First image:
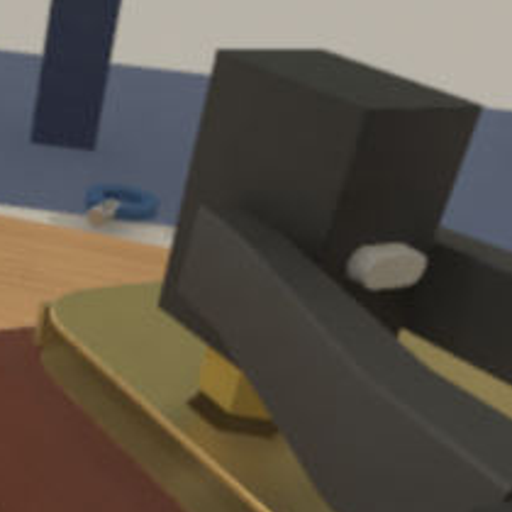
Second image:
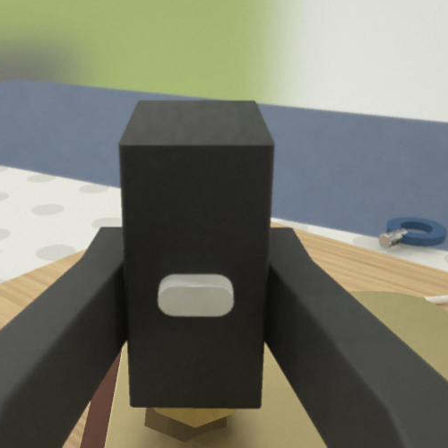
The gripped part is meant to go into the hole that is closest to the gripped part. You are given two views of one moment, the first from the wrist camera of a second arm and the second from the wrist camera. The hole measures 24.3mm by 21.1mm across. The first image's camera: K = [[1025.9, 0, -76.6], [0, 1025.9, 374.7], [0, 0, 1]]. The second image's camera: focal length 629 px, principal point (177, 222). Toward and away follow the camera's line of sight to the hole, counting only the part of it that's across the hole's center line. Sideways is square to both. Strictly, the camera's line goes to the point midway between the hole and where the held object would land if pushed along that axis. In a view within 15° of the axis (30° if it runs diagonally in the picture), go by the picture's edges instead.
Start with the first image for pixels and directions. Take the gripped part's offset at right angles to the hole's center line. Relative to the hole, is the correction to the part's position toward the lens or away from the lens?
Toward the lens
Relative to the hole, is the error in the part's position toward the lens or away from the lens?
Away from the lens
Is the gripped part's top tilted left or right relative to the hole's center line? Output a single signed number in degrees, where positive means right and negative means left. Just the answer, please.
0
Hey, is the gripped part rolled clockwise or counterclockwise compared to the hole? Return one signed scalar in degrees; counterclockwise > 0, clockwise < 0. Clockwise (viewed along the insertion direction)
-1
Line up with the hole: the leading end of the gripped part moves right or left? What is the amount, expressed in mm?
left, 1.4 mm
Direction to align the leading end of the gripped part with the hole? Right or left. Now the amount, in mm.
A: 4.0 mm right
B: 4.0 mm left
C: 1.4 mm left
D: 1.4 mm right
C
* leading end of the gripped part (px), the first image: (248, 395)
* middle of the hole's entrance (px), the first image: (237, 410)
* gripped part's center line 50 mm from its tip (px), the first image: (309, 188)
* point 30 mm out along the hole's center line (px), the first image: (271, 293)
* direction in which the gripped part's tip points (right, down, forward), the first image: [-0.09, 0.86, 0.50]
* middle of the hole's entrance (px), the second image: (185, 410)
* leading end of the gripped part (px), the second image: (195, 398)
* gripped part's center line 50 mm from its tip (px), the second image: (196, 218)
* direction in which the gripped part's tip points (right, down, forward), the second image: [0.01, 0.93, 0.37]
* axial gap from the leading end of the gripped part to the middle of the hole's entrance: 3.6 mm
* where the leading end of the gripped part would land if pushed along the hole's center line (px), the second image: (195, 409)
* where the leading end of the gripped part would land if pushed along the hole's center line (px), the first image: (244, 408)
